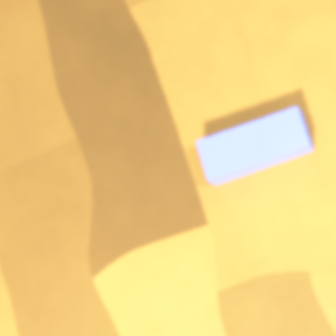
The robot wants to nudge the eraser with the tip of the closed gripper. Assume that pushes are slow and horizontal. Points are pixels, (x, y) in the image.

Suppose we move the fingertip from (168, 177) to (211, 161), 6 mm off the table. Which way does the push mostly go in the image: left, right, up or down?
right

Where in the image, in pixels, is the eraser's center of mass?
(256, 145)

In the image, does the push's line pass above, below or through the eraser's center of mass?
Through it

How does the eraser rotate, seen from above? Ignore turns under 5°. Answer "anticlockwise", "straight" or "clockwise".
straight
